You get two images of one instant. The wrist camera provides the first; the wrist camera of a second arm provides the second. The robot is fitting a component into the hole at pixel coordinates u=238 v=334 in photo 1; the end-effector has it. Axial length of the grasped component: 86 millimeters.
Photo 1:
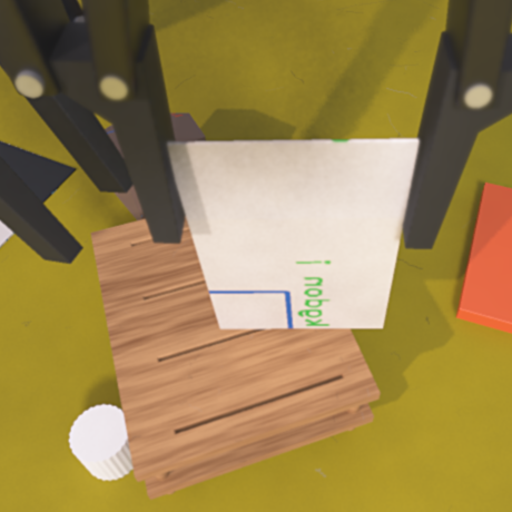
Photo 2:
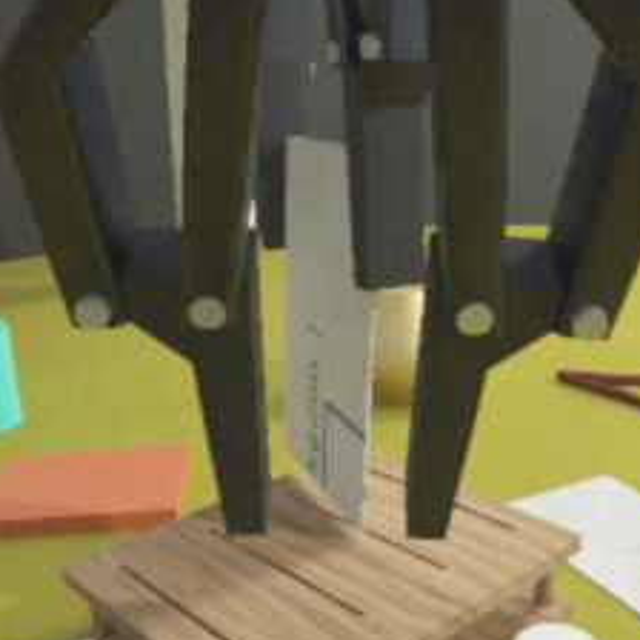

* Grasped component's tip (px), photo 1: (301,327)
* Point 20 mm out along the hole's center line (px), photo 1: (233,302)
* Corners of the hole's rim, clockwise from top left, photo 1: (161,356), (311,311), (312,314), (162,360)
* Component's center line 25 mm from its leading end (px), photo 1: (298,288)
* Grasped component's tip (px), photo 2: (319,485)
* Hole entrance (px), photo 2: (358,527)
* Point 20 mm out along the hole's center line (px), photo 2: (357,450)
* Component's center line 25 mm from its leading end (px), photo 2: (322,394)
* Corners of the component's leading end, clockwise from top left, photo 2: (285,447), (288,447), (361,531), (358,532)
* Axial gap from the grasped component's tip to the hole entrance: 2 mm
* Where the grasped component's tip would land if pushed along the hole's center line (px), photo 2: (320,494)
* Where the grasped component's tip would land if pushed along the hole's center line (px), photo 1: (301,331)

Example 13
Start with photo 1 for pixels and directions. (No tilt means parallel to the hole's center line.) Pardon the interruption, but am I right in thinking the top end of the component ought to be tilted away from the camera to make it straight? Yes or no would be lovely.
Yes

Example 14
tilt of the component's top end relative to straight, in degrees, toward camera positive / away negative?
+3°

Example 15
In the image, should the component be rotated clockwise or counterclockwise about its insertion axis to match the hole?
counterclockwise

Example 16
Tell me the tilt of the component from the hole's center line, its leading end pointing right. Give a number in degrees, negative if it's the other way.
2

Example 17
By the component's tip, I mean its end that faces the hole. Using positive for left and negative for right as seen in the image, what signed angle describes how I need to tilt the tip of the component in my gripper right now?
2°

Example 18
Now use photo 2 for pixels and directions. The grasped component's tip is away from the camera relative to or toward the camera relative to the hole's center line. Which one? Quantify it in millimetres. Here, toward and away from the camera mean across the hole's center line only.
19 mm away

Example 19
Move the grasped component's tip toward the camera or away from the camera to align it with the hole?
Toward

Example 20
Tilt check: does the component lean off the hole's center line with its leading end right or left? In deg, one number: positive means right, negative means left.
-3

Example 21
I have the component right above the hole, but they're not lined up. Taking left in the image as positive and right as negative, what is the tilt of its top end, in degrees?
-3°
